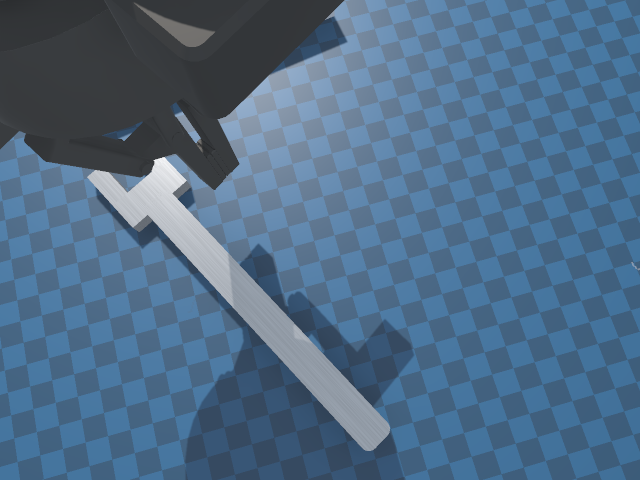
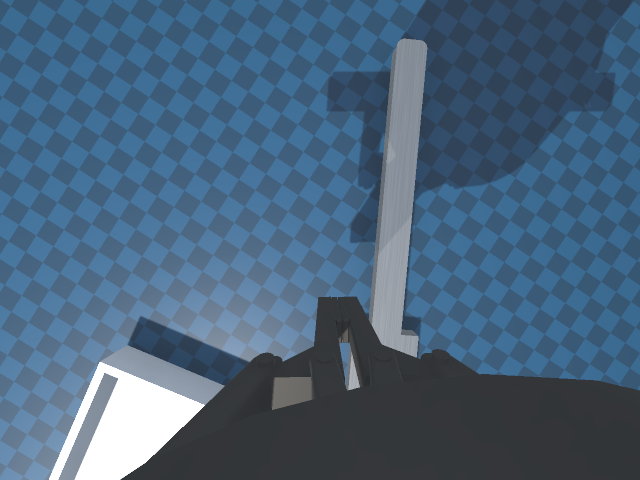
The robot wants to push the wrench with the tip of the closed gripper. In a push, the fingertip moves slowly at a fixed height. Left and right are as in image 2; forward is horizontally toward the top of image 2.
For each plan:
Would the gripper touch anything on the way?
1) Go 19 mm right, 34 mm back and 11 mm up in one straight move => No
